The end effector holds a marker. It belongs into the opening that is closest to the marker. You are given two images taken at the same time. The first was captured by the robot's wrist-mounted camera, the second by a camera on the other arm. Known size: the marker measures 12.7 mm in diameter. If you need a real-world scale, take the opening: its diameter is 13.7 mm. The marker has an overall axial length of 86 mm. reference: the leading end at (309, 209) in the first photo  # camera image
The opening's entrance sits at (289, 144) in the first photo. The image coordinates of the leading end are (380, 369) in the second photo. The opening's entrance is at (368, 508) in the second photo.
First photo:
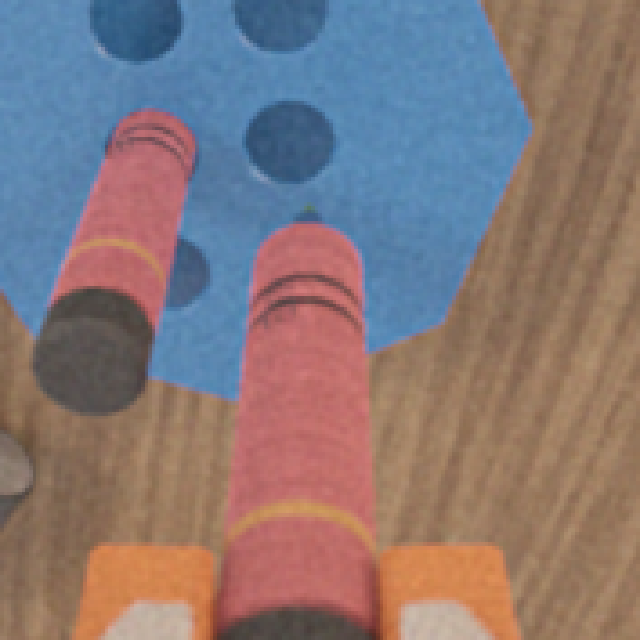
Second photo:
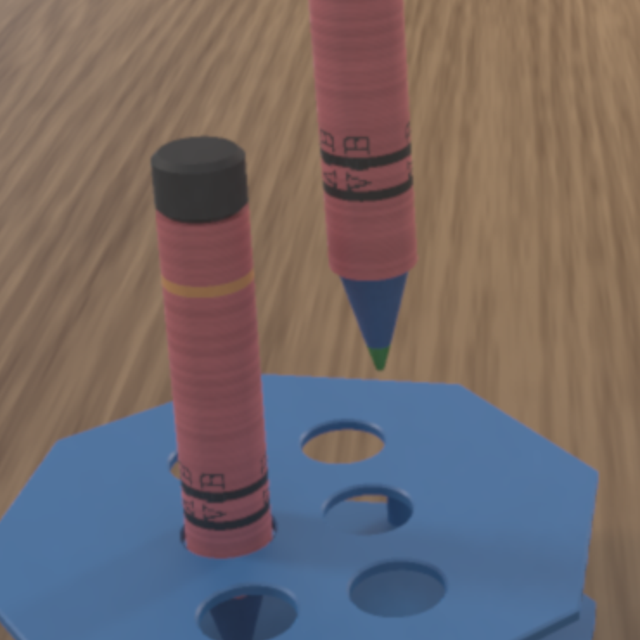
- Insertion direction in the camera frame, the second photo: [-0.01, 0.92, 0.40]
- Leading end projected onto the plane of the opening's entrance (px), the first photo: (307, 143)
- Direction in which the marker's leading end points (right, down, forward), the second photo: [0.02, 0.92, 0.40]
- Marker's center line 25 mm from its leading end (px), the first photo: (306, 303)
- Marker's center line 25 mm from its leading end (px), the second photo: (370, 213)
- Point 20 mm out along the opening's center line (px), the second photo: (363, 393)
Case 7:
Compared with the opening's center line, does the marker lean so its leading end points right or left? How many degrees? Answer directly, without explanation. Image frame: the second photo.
Right, 1°
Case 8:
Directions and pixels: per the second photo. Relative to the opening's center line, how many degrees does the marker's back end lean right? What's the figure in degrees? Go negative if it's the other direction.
-1
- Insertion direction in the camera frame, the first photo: [0.00, -0.51, 0.86]
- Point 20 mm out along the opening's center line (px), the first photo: (289, 199)
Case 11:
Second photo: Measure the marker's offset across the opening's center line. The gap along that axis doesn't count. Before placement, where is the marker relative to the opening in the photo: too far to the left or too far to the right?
It's too far to the right.
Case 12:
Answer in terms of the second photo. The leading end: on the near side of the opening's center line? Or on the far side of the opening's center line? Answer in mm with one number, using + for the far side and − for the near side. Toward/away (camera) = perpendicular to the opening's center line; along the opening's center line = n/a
0.5
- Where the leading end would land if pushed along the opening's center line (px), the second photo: (385, 505)
